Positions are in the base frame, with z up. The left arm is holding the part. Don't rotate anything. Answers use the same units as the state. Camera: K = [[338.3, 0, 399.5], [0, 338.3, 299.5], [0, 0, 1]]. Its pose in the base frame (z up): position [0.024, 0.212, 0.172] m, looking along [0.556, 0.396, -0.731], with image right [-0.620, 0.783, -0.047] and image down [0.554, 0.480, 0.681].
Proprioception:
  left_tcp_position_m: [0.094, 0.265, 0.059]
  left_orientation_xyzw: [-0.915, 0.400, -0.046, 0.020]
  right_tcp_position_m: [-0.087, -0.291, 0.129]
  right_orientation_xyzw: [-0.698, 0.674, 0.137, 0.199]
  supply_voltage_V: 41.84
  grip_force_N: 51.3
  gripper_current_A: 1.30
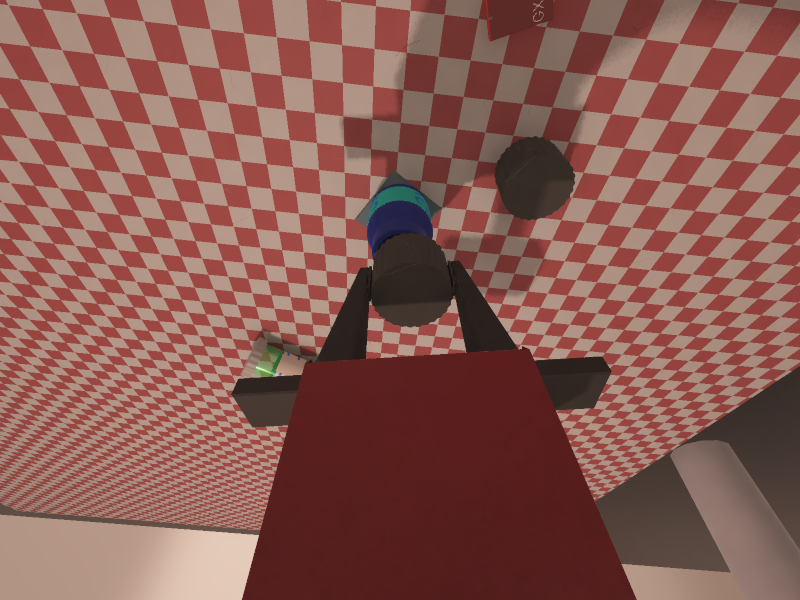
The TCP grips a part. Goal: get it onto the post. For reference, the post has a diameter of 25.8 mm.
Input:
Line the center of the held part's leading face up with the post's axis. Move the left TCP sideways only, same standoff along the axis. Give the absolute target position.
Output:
[0.096, 0.262, 0.059]
